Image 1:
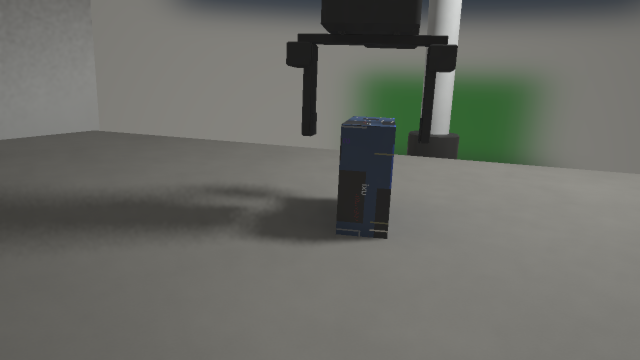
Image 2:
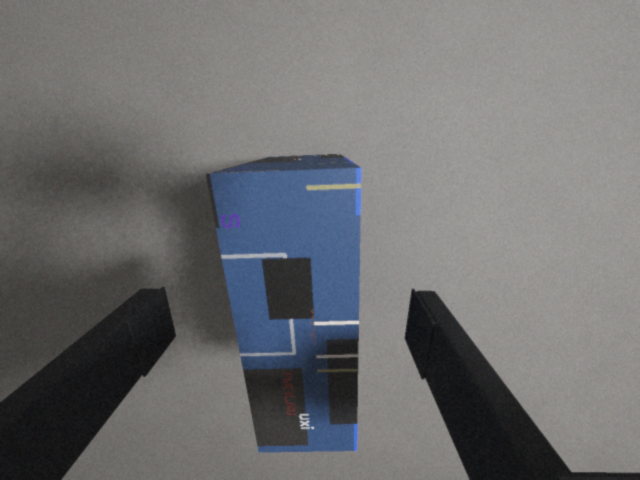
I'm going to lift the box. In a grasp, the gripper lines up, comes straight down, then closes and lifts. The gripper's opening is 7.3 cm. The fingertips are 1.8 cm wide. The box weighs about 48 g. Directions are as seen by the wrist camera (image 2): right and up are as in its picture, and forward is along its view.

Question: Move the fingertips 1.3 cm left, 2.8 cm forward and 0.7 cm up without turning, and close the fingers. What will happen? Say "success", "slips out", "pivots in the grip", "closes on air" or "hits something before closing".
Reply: success

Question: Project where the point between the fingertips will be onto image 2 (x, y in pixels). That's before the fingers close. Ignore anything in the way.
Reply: (265, 277)
